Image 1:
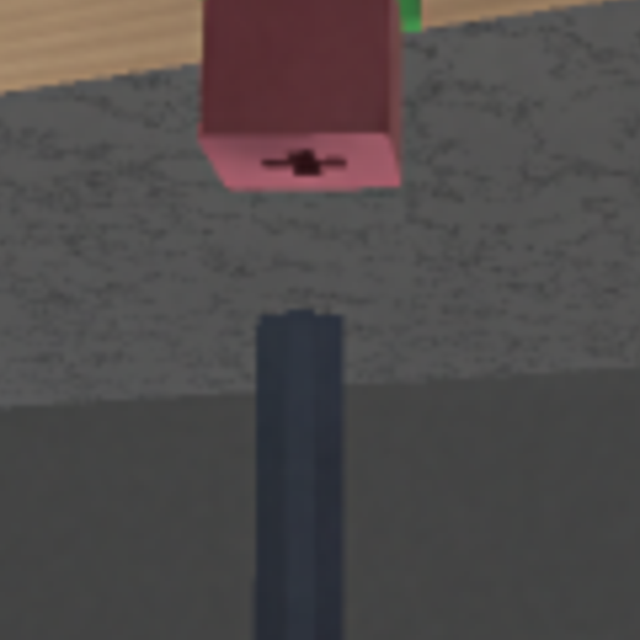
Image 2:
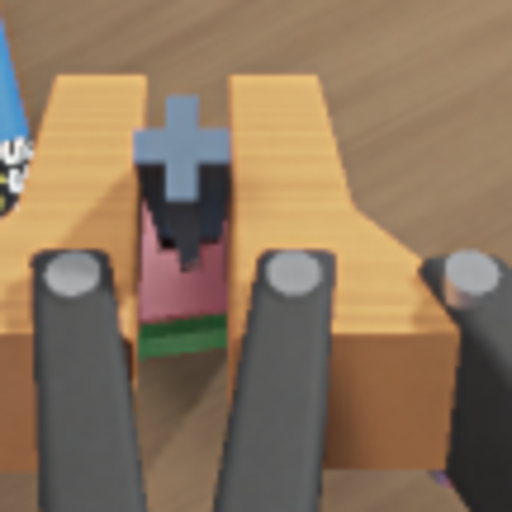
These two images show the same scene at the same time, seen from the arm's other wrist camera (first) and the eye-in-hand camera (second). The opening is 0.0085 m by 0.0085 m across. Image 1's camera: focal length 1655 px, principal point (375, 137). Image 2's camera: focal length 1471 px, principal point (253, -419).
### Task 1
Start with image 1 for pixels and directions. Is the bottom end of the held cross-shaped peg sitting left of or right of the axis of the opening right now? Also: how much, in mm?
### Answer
0.0 mm
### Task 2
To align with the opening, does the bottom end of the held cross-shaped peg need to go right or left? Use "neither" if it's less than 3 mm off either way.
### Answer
neither
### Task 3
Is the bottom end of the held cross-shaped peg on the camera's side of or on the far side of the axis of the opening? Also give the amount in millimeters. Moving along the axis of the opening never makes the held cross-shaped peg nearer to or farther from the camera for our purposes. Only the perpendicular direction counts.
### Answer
Camera's side, 0.1 mm
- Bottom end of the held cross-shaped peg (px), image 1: (300, 318)
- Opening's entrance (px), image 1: (303, 163)
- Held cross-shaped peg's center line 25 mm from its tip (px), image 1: (299, 584)
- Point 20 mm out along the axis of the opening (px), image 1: (299, 361)
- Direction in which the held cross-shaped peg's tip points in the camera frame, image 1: [-0.01, -0.95, 0.31]
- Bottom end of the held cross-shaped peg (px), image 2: (189, 226)
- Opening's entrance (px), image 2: (188, 237)
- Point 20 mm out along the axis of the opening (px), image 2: (189, 222)
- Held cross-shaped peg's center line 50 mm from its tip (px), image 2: (184, 177)
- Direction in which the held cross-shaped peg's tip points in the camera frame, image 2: [-0.03, 0.48, 0.88]
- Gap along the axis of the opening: 15.8 mm
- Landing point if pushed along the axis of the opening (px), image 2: (188, 237)
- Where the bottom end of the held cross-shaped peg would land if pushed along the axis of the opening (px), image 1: (303, 163)
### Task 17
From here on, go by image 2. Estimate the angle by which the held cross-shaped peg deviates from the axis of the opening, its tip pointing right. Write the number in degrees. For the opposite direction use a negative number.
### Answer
1
